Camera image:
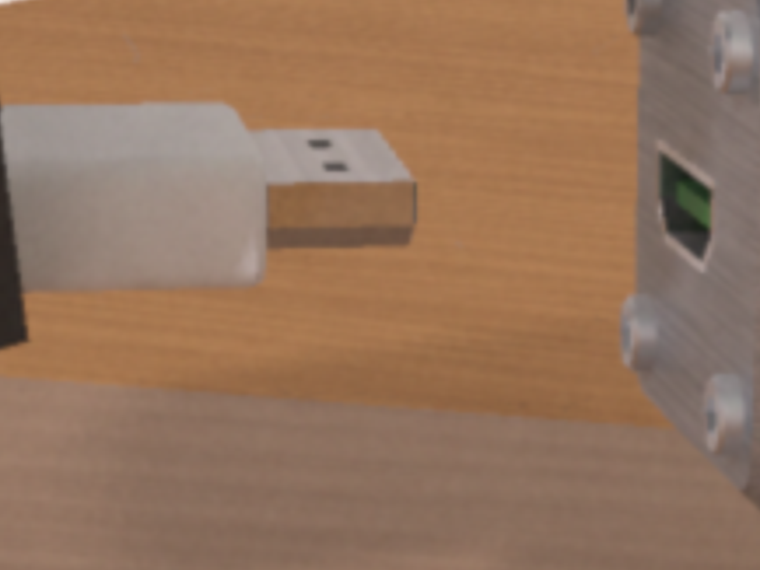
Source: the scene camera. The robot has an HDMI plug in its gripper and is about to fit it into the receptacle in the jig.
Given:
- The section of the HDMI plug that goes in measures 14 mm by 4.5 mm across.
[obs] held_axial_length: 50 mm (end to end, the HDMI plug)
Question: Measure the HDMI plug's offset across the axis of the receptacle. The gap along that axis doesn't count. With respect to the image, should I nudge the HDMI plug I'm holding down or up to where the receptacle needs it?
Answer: down

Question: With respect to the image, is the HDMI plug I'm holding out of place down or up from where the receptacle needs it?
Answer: up

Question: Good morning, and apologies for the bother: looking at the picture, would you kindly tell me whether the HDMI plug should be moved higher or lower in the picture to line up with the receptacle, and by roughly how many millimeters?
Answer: Lower, by 1 mm

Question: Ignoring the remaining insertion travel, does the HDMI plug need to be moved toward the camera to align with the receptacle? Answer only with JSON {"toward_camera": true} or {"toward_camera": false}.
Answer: {"toward_camera": true}

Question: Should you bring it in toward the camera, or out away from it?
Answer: In toward the camera
